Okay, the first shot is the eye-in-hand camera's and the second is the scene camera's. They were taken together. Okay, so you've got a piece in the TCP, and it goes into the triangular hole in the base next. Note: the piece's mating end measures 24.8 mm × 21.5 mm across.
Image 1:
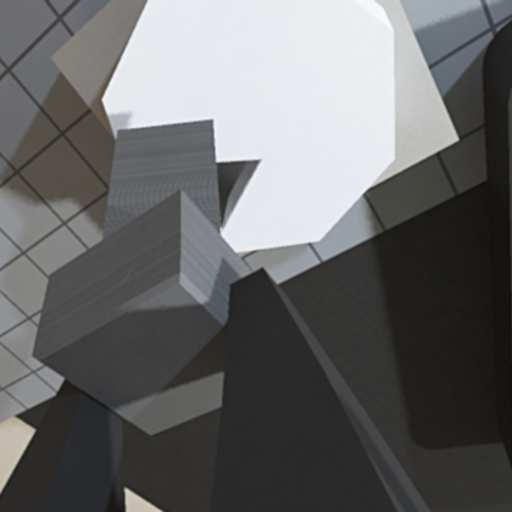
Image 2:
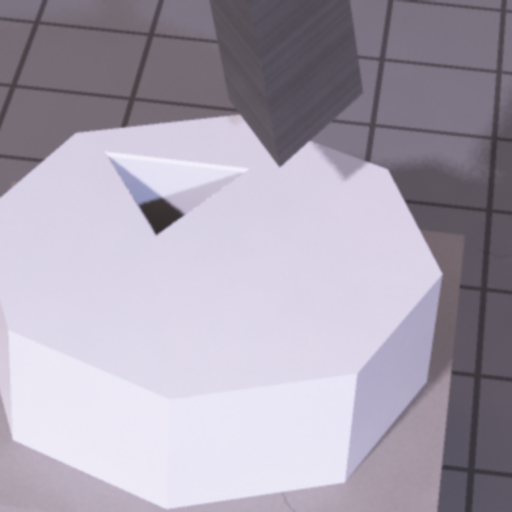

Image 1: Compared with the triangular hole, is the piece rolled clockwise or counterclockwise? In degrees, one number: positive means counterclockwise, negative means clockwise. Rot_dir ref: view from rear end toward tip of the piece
-1
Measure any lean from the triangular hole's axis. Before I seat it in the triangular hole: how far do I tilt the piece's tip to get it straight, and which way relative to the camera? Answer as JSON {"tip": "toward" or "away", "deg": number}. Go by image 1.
{"tip": "away", "deg": 5}
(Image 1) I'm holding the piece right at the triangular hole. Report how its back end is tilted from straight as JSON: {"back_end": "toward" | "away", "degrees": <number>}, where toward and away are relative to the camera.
{"back_end": "away", "degrees": 5}
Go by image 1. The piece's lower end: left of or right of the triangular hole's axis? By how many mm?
Left, 16.7 mm
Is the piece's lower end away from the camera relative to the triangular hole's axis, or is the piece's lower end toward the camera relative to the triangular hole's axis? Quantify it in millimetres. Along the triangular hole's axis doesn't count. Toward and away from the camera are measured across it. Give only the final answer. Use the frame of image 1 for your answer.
Toward, 14.2 mm
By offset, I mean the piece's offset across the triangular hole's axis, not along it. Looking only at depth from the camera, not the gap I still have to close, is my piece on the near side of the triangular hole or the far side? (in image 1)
It's on the near side.
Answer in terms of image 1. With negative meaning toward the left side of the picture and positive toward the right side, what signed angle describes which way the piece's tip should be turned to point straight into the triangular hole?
+11°
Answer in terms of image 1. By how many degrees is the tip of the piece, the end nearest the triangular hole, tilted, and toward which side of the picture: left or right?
11° to the left
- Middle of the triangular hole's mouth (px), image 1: [218, 186]
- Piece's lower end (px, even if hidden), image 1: [169, 147]
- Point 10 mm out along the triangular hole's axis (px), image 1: [214, 201]
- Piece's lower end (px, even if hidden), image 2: [291, 124]
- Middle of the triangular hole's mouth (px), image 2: [170, 185]
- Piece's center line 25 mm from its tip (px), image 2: [270, 4]
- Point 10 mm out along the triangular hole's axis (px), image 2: [171, 140]
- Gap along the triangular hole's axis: 17.3 mm
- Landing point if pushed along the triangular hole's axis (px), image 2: [285, 203]
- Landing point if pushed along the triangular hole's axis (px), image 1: [179, 123]
